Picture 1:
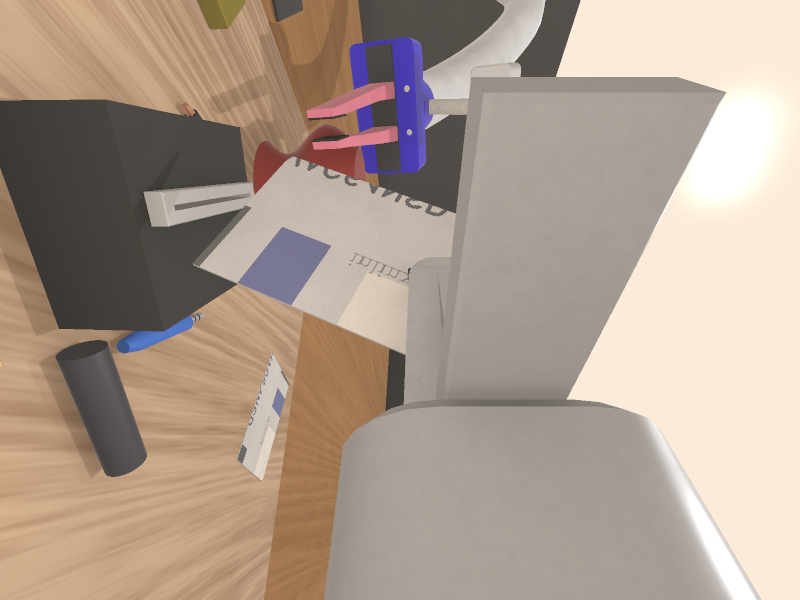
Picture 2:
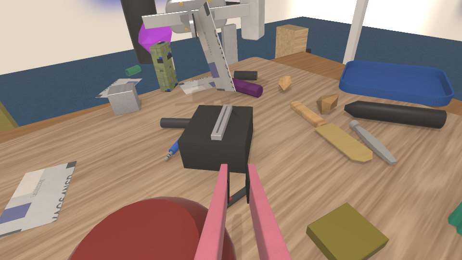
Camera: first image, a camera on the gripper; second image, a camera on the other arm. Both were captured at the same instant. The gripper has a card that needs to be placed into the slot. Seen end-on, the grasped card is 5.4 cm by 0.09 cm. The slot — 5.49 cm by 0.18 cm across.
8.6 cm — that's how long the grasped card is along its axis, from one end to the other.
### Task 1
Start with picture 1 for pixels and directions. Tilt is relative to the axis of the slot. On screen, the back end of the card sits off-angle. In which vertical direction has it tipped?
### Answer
Down
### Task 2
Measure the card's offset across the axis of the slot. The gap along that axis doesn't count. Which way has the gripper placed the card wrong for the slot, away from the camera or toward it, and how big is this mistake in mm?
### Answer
Toward the camera, 22.8 mm.
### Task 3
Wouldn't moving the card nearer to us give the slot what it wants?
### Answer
No
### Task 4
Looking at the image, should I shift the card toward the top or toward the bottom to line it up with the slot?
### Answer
Shift it toward the top of the image.
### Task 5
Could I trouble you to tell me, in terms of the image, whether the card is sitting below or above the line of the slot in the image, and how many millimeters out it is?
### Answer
Below, 1.4 mm
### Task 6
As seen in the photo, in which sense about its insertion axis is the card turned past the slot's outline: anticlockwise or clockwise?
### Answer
anticlockwise
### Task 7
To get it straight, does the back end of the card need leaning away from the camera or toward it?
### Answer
Away from the camera
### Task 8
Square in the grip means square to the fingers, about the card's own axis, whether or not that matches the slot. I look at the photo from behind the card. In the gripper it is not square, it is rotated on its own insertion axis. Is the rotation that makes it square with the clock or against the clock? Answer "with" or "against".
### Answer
with
